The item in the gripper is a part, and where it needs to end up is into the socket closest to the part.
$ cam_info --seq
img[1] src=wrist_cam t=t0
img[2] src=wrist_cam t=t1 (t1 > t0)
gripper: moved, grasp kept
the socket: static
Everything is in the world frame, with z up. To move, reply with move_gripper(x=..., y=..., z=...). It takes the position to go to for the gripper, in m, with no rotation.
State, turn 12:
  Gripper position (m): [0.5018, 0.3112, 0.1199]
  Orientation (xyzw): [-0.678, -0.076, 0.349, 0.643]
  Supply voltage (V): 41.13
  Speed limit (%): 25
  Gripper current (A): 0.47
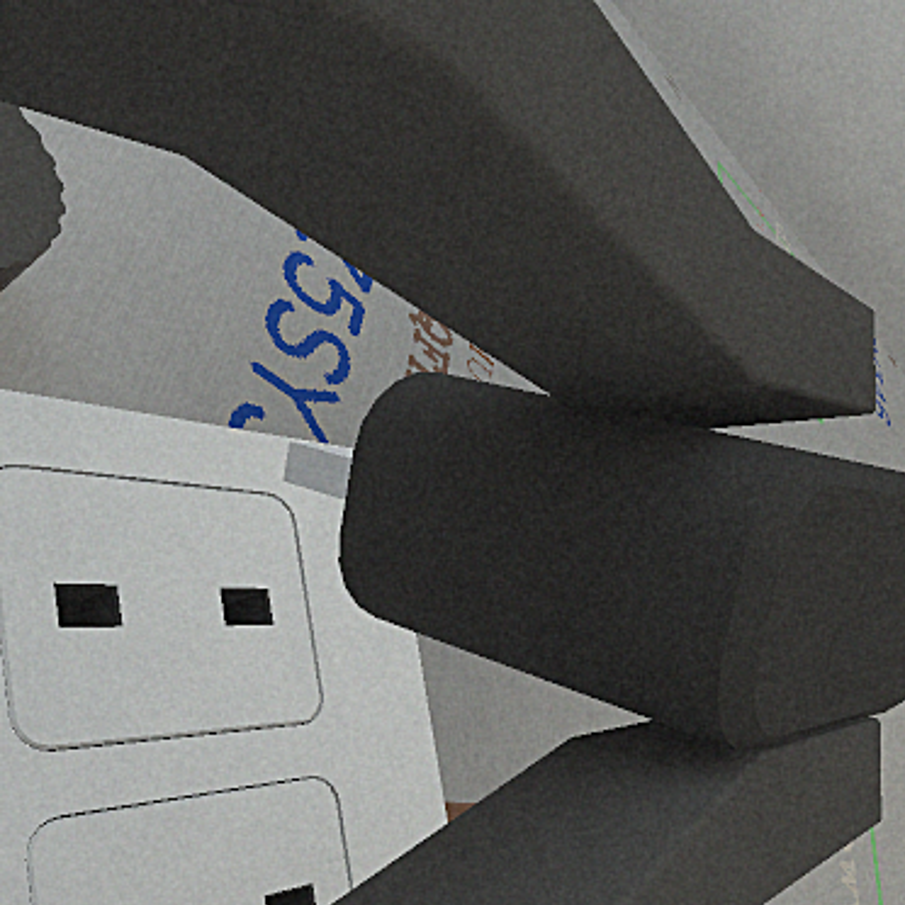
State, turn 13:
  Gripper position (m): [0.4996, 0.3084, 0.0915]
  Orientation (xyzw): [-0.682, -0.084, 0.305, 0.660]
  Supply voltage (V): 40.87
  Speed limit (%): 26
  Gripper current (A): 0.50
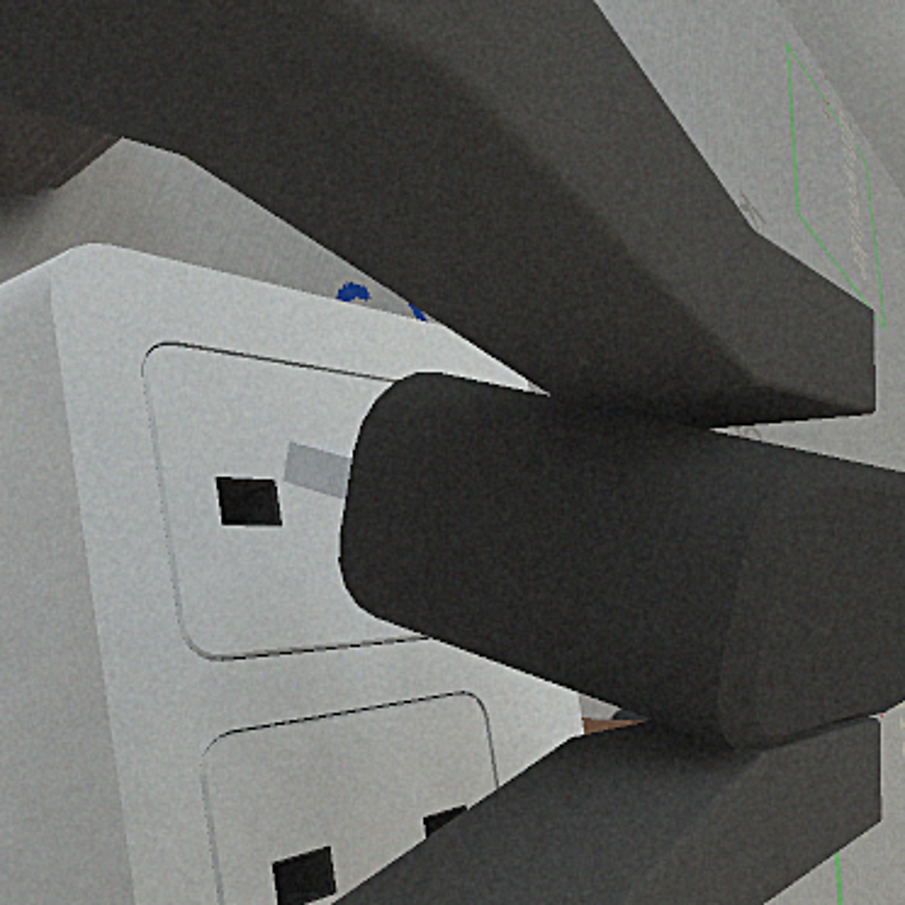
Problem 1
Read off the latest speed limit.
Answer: 26%
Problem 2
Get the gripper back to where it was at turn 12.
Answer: move_gripper(x=0.5018, y=0.3112, z=0.1199)
